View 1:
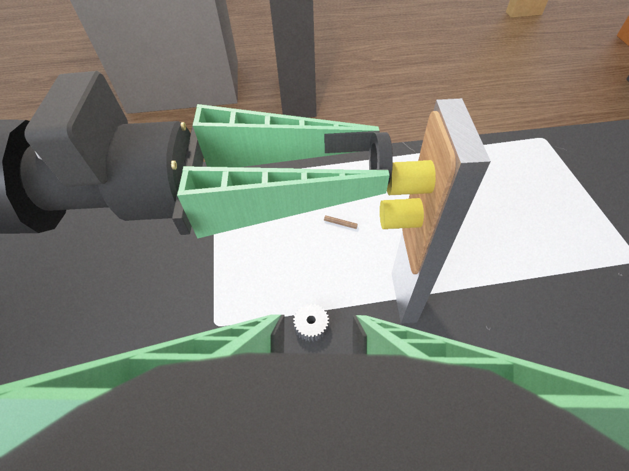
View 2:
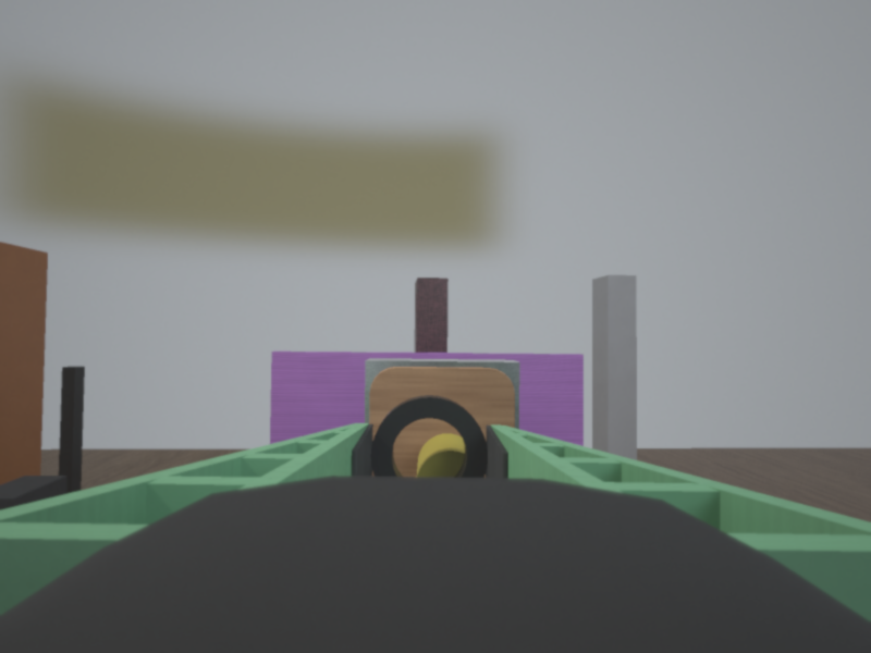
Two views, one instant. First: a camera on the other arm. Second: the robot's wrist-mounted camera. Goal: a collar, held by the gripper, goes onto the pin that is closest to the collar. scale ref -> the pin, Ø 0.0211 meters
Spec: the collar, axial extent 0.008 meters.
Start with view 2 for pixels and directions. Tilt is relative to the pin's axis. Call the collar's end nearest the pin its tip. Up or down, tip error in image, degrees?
Down 2°
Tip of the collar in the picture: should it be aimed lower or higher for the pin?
higher
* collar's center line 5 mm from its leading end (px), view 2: (429, 454)
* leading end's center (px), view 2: (429, 451)
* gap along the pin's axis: 1.6 mm
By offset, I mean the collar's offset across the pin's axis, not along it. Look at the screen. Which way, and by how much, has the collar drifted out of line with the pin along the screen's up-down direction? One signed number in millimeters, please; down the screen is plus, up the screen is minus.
-10.8 mm
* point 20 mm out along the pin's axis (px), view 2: (453, 507)
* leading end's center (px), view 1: (386, 159)
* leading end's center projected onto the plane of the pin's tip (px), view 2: (429, 449)
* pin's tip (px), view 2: (450, 485)
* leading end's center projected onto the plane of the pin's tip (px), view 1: (388, 159)
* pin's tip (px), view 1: (388, 179)
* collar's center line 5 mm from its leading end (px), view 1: (378, 159)
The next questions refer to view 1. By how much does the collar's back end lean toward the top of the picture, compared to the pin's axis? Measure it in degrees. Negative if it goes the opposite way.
1
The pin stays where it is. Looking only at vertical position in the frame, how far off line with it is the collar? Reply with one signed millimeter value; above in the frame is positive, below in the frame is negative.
+12.3 mm
